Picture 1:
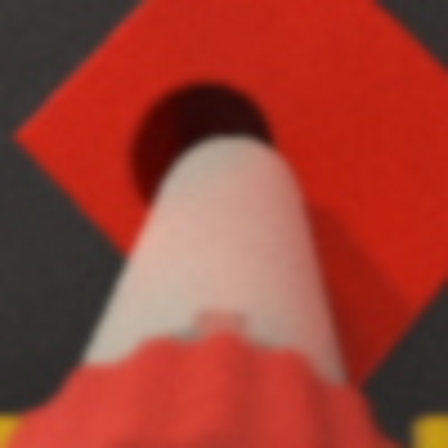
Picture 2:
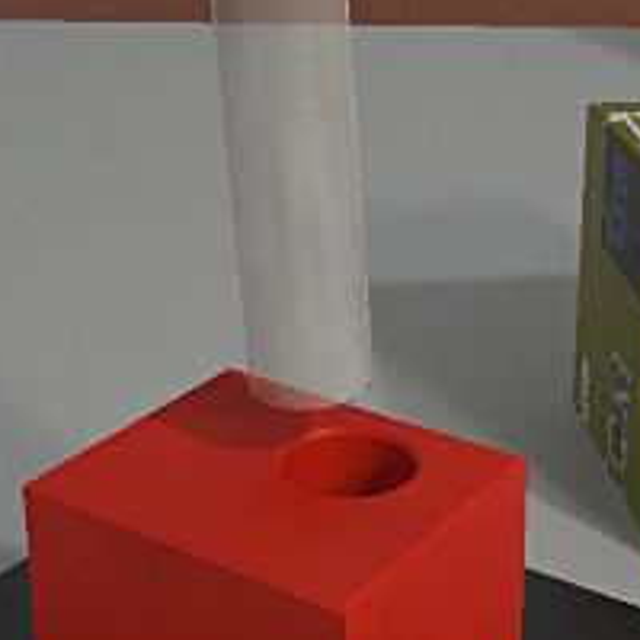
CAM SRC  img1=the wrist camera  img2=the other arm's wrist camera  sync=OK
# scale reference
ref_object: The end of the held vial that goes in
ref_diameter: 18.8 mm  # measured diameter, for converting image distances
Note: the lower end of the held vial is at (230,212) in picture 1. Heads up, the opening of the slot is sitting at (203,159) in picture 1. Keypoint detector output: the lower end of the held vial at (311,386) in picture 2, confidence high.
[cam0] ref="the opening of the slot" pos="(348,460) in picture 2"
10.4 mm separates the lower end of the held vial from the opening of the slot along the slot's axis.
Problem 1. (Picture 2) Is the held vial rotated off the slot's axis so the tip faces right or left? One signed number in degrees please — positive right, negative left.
4
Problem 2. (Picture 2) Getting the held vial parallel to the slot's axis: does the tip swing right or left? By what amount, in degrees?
left, 4 degrees
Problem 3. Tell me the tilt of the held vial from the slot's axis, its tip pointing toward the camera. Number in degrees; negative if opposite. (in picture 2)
0
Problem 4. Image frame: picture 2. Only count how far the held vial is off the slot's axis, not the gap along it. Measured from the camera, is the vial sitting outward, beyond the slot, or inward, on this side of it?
Outward
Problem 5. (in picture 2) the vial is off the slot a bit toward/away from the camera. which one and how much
away, 4.4 mm
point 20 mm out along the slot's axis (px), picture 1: (186,183)
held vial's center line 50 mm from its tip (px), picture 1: (219,326)
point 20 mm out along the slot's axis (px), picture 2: (347,339)
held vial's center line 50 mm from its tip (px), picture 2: (285,65)
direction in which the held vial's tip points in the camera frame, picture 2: [0.07, 0.94, 0.35]
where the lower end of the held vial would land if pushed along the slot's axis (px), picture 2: (312,447)
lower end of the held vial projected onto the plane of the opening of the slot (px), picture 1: (235,198)
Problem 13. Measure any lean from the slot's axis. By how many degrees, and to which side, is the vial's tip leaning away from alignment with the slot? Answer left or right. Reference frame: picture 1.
4 degrees, left
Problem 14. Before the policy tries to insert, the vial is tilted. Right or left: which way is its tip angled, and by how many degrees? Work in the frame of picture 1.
Left, 4 degrees
